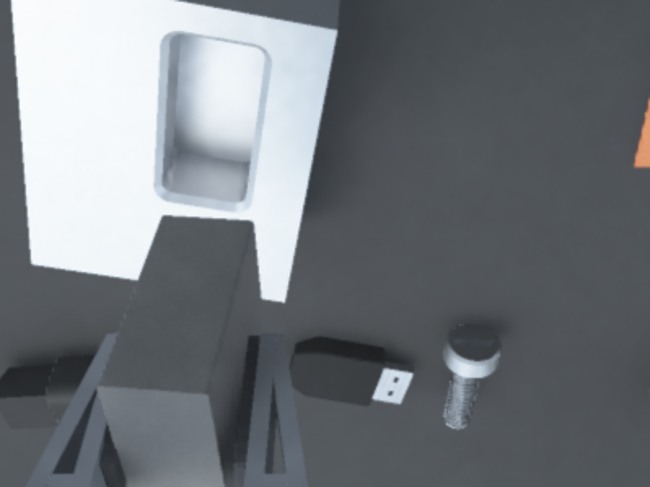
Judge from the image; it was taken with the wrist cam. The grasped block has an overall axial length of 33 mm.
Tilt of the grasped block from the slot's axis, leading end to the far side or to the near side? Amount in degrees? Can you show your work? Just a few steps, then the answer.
If it were straight, the grasped block would be seen about 45° from end-on
It's seen about 47° from end-on
Its tail end leans 47 - 45 = 2° to the far side, so its leading end points to the near side
Answer: Near side, 2°

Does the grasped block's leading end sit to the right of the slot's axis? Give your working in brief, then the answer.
Leading end at (218, 295), slot at (209, 129)
Gap along the axis ≈ 40.8 mm
Pushed straight in, it lands at (246, 148)
Its miss has a component of 40.5 px right
Scale that way ≈ 5.26 px/mm
Offset = 40.5 / 5.26 = 7.7 mm
Answer: Yes

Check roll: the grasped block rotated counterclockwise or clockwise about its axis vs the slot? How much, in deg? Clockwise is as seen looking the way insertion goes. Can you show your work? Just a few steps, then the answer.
Across its leading end, its midline runs from (175, 292) to (262, 298)
Matched to the slot, that would run from (175, 287) to (261, 304)
So it's rolled about 11° counterclockwise
Answer: Counterclockwise, 11°

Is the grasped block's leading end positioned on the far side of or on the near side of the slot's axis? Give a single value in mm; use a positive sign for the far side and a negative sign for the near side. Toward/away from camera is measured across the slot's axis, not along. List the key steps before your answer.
Leading end at (218, 295), slot at (209, 129)
Gap along the axis ≈ 40.8 mm
Pushed straight in, it lands at (246, 148)
Its miss has a component of 10.4 px to the far side
Scale that way ≈ 4.24 px/mm
Offset = 10.4 / 4.24 = 2.5 mm
Answer: 2.5

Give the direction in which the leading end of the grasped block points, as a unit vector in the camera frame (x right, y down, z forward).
[0.09, -0.70, 0.71]

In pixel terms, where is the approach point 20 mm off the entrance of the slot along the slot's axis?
(193, 194)

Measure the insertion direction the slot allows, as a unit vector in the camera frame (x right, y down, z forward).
[0.03, -0.69, 0.72]

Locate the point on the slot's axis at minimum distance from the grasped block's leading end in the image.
(173, 275)

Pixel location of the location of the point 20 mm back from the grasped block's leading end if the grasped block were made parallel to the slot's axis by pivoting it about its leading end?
(200, 391)
